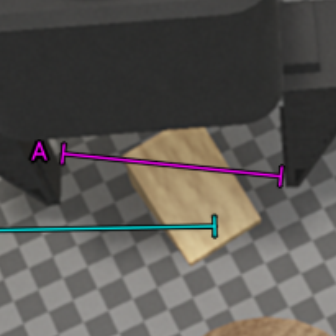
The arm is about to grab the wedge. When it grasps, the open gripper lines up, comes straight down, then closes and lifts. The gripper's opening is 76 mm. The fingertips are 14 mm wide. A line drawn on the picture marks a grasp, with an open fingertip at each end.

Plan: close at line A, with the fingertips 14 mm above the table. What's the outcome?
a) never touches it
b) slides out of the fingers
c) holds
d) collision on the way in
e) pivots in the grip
b
